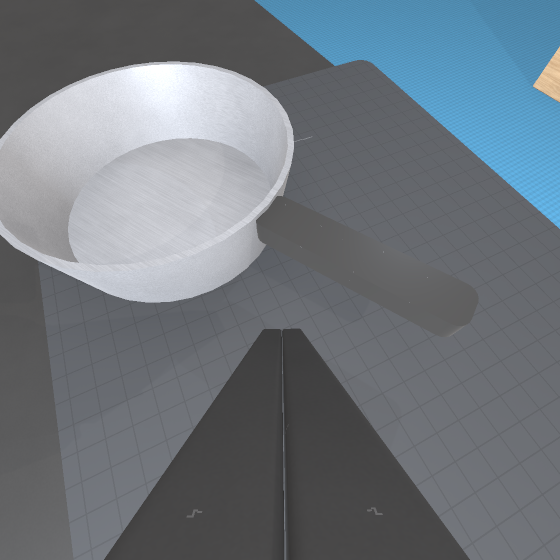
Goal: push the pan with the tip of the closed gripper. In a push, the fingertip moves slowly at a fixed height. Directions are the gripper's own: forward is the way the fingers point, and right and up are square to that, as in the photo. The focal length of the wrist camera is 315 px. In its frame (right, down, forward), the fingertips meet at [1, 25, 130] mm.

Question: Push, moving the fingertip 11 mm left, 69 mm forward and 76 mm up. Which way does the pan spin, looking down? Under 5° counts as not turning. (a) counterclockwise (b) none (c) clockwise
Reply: a

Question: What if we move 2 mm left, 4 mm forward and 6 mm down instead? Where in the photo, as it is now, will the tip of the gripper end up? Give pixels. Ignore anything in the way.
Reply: [277, 347]
